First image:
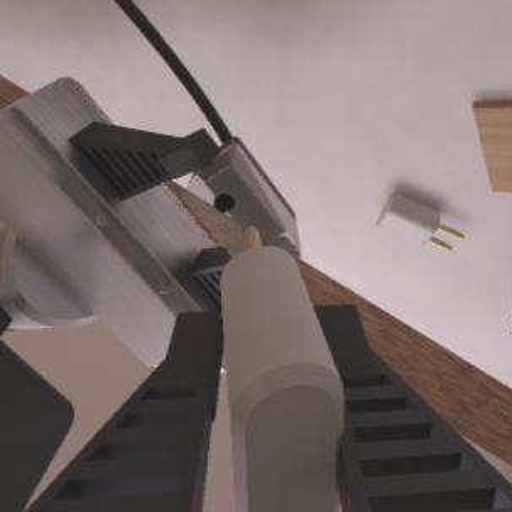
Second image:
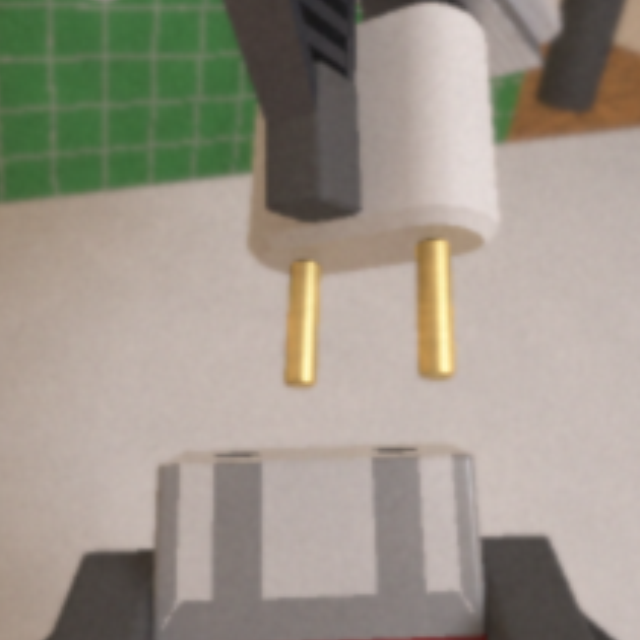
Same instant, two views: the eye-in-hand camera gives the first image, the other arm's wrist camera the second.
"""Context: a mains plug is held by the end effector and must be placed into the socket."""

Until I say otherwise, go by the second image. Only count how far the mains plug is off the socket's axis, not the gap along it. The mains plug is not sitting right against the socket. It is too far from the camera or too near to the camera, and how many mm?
Too near to the camera, by 2 mm.
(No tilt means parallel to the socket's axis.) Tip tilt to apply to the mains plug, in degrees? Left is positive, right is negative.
-3°
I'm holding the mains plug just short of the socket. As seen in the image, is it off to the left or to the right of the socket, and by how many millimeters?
To the right, 6 mm
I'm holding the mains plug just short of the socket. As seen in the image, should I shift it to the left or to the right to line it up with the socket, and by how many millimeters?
To the left, 6 mm
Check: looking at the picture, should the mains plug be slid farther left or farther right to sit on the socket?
Farther left
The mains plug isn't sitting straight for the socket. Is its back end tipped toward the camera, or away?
Away
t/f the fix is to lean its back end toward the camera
true
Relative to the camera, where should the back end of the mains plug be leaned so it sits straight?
Toward the camera
